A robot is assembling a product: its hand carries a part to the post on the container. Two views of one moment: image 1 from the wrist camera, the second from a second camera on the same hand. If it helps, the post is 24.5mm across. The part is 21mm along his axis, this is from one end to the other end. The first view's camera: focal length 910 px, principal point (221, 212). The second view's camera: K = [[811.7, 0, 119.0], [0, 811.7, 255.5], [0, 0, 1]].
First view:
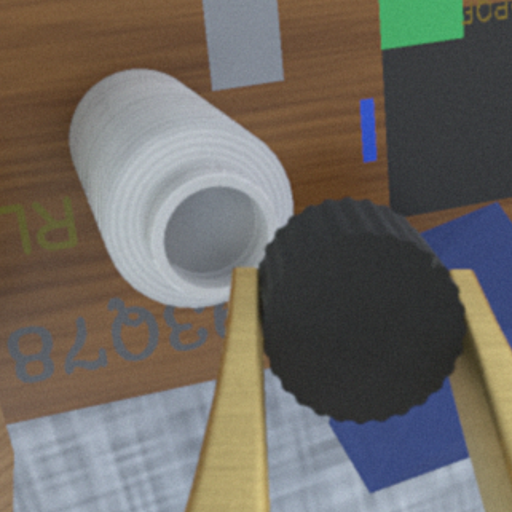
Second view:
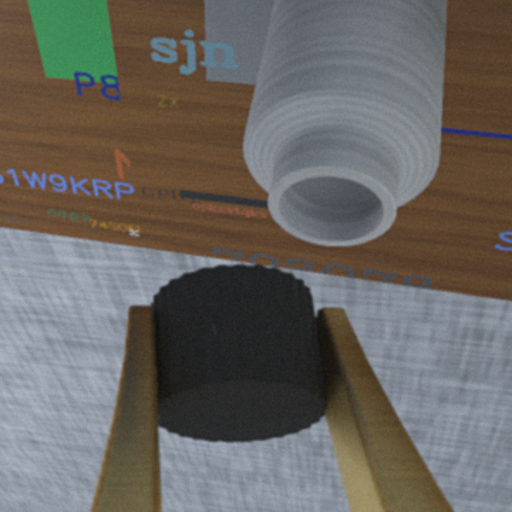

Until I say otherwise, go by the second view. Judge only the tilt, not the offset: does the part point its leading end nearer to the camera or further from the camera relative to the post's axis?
nearer
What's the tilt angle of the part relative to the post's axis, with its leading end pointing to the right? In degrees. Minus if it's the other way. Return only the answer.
-14
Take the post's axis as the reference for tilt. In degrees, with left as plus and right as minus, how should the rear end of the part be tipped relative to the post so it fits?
+14°
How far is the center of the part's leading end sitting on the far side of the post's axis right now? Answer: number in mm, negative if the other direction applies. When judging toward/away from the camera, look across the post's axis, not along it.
-1.6
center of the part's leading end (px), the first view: (344, 283)
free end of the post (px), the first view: (216, 238)
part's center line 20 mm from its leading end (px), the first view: (363, 328)
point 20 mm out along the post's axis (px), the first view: (245, 274)
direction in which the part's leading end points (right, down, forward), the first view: [0.00, -0.25, 0.97]
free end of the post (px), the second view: (330, 210)
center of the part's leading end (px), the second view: (230, 304)
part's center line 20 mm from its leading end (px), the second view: (238, 410)
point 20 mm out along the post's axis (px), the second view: (318, 295)
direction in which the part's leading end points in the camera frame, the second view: [0.01, -0.85, 0.52]
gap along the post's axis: 26.3 mm
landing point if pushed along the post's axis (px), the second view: (253, 193)
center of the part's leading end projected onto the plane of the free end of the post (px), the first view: (294, 235)
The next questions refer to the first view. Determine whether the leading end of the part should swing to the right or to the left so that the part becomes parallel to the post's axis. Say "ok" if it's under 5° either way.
left
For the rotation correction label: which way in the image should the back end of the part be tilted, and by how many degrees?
Right, 14°
